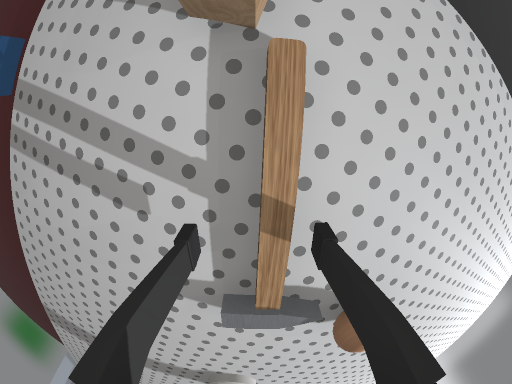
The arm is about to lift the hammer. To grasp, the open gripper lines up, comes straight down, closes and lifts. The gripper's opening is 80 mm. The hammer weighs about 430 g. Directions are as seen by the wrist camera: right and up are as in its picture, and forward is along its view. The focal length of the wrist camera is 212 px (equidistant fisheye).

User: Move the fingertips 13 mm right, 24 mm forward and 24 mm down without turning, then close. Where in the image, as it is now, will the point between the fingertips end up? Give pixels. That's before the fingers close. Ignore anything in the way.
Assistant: (271, 261)

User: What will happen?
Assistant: It's held firmly, and lifts cleanly.

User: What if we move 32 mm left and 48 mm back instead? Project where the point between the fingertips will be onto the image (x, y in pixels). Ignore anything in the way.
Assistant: (190, 259)

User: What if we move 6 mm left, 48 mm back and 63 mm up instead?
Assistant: (242, 126)
